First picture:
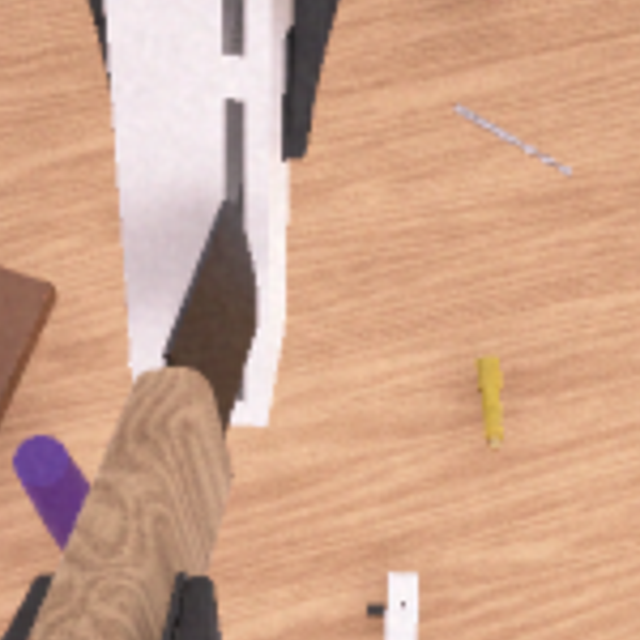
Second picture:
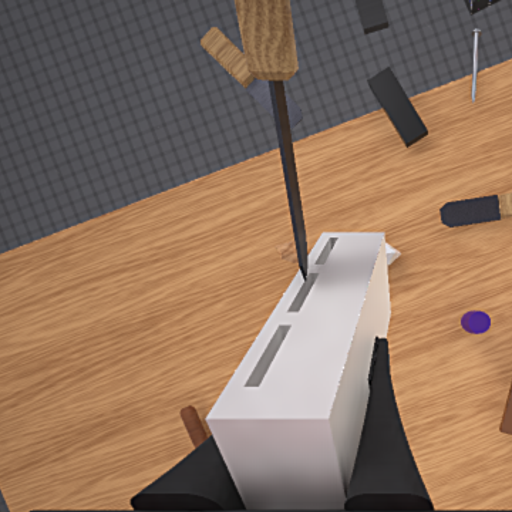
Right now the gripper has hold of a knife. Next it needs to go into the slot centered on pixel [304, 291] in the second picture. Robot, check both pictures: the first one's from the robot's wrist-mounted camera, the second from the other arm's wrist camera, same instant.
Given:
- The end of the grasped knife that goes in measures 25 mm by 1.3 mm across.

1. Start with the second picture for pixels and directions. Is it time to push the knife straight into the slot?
No. Swing the knife's tail end 2° left, pivoting on its leading end. Turn it 12° clockwise, as seen from its tail end. Shift the knife 2.0 mm left and 12.8 mm closer to the camera. Then slide it straight in.
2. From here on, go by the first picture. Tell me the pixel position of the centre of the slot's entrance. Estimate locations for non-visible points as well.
(234, 175)
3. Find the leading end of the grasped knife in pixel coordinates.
(247, 244)
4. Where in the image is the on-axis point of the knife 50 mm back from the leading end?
(198, 392)
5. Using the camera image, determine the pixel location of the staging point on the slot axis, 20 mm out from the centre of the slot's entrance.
(220, 226)
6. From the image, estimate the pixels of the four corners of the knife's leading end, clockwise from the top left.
(237, 208), (241, 208), (256, 278), (253, 279)
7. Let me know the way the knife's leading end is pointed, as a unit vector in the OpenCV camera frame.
[0.05, -0.67, 0.74]
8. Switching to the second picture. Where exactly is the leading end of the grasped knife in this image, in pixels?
(306, 271)
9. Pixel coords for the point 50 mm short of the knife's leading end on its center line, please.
(281, 115)
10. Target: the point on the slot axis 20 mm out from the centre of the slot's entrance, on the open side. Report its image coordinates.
(292, 234)
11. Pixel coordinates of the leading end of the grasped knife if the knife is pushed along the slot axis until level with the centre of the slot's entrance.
(306, 274)
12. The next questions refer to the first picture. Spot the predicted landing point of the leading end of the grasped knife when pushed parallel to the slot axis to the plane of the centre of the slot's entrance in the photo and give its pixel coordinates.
(248, 241)
